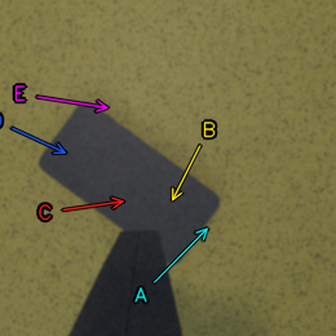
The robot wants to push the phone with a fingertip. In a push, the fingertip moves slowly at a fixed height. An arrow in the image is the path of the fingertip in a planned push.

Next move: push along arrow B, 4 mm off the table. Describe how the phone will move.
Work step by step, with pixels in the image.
The push goes from [200, 145] to [172, 199].
In the image, it goes mostly down.
The center of mass is at [129, 181].
The push's line passes right of the center of mass.
Pushing down, right of the center of mass, turns it clockwise.
Answer: It slides, and turns clockwise by about 20° (seen from above).
